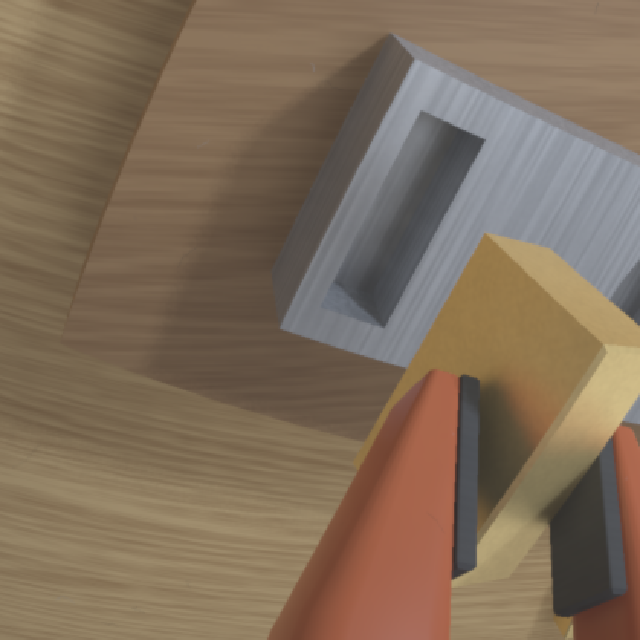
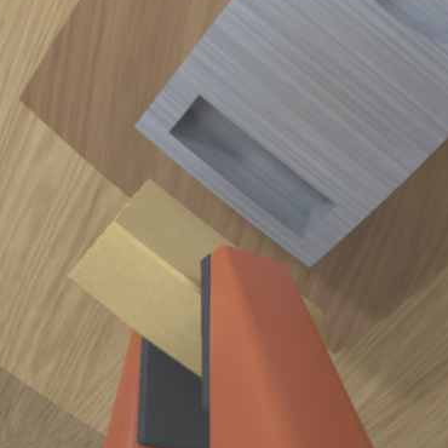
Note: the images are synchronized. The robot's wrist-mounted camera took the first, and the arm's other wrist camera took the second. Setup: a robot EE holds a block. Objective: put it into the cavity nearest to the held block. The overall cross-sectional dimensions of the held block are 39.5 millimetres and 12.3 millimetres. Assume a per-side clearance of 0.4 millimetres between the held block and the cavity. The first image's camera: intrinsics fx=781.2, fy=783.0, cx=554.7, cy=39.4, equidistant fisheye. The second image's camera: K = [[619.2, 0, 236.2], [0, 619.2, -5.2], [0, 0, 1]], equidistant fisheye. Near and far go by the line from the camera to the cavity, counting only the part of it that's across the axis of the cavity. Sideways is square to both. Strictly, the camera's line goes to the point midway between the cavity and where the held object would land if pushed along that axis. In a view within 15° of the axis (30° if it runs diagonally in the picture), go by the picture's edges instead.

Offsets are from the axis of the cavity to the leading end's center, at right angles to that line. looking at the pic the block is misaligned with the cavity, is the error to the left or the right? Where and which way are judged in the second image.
to the right
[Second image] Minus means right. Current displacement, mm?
-3 mm
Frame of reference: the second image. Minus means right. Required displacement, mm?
3 mm
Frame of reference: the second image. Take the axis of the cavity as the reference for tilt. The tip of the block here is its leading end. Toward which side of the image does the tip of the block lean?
Left
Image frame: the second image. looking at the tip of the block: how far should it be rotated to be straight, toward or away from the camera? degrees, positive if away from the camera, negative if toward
-16°
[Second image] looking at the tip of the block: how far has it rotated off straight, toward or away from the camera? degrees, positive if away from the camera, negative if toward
+16°
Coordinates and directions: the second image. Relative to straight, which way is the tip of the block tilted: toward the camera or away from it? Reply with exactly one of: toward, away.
away
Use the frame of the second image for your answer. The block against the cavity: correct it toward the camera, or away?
toward the camera
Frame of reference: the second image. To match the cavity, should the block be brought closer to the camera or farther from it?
Closer
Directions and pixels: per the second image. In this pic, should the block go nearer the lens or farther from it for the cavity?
Nearer
